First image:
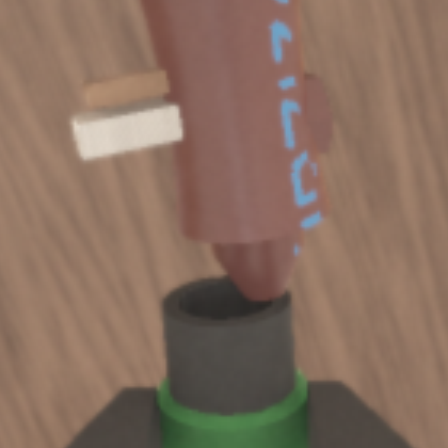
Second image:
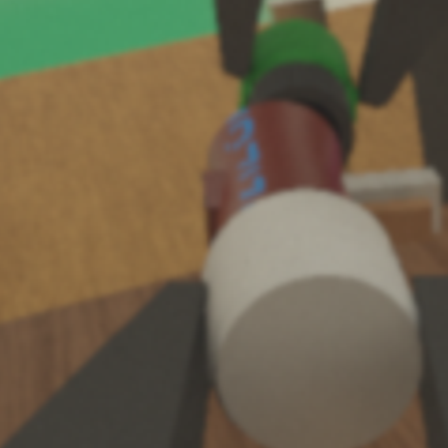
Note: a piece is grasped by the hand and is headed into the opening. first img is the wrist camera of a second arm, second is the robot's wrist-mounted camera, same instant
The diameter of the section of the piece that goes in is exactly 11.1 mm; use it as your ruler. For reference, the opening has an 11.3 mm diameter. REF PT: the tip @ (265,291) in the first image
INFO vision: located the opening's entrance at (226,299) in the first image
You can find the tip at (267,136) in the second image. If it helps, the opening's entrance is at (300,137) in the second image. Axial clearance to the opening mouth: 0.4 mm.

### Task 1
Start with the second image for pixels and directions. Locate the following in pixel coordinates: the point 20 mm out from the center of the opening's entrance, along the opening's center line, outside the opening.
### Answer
(306,202)
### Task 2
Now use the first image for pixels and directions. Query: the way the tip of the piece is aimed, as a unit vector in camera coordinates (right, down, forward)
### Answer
[0.16, 0.97, 0.20]
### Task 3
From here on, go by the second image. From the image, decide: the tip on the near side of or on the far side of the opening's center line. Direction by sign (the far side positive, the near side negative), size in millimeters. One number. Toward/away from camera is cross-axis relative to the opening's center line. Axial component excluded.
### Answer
-1
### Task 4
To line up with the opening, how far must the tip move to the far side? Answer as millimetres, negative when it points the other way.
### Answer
1
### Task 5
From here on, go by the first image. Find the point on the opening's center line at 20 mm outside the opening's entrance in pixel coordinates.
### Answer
(214,136)
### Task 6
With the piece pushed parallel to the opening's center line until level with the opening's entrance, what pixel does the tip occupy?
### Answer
(265,294)
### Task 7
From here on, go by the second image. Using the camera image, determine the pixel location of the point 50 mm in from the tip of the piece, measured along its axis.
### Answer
(315,348)
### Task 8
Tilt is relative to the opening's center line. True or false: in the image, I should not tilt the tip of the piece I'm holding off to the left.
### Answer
True
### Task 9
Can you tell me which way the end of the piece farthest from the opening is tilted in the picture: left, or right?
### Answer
Right
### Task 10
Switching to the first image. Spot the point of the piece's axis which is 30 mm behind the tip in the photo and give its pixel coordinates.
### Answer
(227,46)
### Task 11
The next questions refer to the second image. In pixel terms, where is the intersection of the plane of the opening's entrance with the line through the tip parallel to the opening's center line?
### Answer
(267,135)
